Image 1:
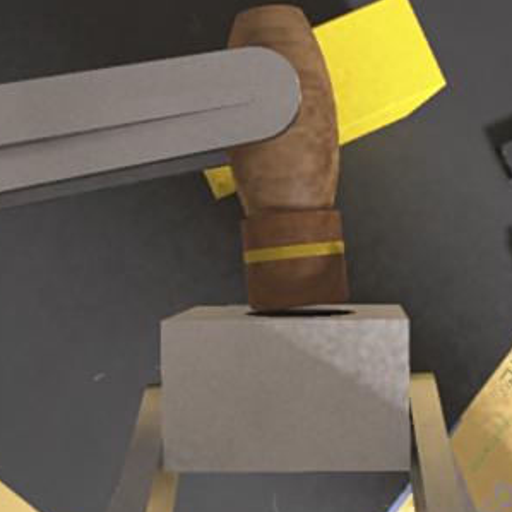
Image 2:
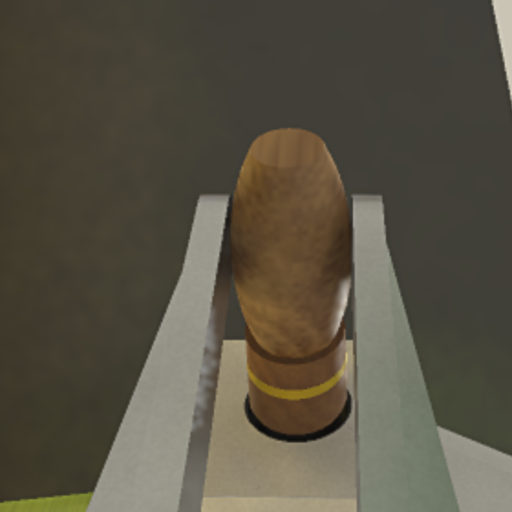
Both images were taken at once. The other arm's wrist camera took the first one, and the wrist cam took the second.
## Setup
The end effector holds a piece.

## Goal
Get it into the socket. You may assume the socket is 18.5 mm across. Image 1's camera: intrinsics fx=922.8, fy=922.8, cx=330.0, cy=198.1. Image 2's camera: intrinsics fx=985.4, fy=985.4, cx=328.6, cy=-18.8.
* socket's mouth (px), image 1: (300, 312)
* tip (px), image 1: (299, 305)
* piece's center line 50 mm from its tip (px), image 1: (271, 35)
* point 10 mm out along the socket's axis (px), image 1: (299, 257)
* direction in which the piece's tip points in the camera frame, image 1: [0.11, 0.99, -0.07]
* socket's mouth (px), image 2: (298, 403)
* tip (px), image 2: (298, 397)
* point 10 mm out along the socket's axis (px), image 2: (297, 357)
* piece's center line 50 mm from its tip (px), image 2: (288, 167)
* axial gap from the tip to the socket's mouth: 1.4 mm
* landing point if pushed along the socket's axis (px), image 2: (298, 404)
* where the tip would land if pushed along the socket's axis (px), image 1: (299, 312)
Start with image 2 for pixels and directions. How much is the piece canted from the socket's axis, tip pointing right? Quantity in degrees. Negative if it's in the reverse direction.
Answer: 1
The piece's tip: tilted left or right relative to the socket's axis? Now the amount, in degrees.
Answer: right, 1°
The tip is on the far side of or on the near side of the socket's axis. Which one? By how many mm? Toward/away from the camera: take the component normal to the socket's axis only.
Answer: near side, 0.2 mm
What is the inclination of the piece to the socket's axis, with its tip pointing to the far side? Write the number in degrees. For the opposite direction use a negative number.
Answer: 5
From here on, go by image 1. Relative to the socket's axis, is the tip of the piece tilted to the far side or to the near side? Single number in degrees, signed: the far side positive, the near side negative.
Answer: -2
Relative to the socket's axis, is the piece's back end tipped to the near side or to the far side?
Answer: far side
